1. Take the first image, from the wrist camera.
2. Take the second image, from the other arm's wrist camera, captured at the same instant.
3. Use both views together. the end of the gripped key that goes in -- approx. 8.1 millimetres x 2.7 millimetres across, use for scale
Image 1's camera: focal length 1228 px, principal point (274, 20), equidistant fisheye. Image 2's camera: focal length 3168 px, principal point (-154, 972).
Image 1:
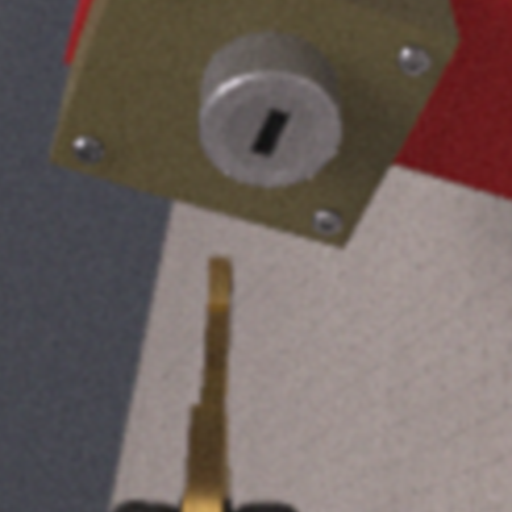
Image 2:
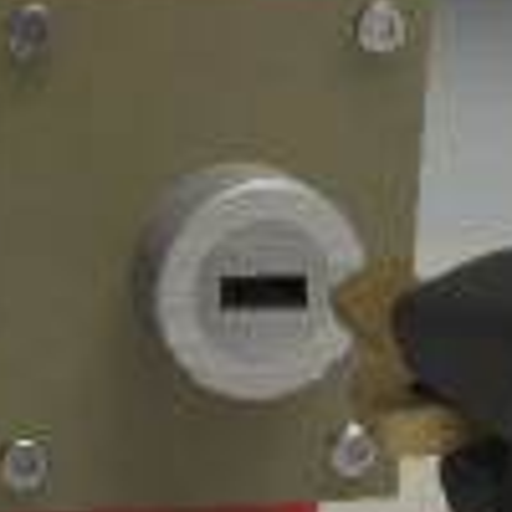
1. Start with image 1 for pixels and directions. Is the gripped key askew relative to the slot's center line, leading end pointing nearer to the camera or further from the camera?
nearer

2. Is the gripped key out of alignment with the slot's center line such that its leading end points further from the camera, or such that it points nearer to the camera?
nearer

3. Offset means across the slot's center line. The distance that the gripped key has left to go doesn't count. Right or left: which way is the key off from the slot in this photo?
It's off to the left.

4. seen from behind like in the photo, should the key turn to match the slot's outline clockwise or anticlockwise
clockwise

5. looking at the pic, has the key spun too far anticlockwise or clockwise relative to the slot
anticlockwise

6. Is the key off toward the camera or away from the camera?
toward the camera

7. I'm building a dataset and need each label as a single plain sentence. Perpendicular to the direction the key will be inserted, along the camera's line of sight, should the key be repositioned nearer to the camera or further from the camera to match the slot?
It should be repositioned further from the camera.
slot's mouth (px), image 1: (270, 132)
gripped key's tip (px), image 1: (221, 263)
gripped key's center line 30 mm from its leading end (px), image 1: (211, 452)
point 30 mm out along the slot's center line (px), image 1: (272, 267)
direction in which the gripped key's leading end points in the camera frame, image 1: [0.01, -0.56, 0.83]
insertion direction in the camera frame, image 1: [-0.01, -0.51, 0.86]
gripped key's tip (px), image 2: (366, 282)
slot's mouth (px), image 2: (263, 292)
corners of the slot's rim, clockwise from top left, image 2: (220, 276), (307, 273), (305, 308), (219, 311)
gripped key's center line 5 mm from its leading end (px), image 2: (380, 293)
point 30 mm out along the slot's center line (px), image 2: (352, 357)
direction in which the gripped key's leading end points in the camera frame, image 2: [-0.09, -0.39, 0.91]
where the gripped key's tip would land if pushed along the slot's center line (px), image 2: (268, 218)
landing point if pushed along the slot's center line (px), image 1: (226, 118)

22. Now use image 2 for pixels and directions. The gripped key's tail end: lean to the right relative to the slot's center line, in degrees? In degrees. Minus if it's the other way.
-3

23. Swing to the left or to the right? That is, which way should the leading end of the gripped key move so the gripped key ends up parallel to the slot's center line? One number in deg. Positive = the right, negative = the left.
-3
